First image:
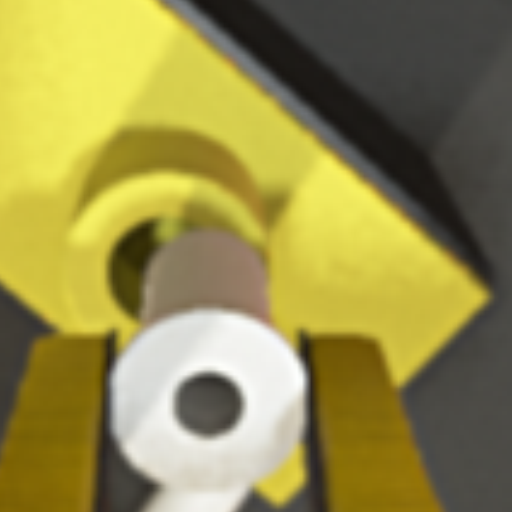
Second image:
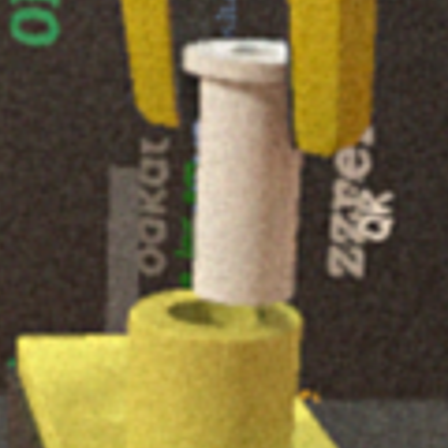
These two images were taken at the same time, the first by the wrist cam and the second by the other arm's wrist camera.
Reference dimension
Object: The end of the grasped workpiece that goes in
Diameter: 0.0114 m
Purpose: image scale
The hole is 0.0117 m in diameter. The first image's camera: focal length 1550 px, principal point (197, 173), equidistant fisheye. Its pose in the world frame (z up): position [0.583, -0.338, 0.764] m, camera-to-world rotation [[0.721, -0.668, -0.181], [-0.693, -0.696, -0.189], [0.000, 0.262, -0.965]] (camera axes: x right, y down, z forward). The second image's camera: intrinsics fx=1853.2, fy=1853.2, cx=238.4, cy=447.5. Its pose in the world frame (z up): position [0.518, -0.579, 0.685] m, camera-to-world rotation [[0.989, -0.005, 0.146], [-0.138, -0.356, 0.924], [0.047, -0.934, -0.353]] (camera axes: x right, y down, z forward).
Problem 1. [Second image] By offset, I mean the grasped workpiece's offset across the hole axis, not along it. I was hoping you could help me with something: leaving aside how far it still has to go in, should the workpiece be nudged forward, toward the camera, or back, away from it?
back
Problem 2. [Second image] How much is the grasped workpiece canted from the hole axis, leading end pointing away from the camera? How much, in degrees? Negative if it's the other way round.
0
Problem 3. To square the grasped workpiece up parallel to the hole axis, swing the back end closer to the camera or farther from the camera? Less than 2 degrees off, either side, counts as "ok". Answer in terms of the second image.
ok
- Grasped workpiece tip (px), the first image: (206, 286)
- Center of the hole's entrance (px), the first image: (166, 273)
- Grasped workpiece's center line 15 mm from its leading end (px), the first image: (207, 345)
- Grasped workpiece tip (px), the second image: (243, 291)
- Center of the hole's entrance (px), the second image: (215, 313)
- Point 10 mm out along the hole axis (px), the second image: (219, 230)
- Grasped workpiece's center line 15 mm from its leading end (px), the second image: (249, 163)
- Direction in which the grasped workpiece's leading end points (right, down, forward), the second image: [-0.05, 0.93, 0.35]
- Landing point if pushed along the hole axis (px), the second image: (241, 319)
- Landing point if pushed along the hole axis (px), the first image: (206, 274)
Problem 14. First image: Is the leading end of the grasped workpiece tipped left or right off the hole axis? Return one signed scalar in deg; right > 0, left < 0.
0
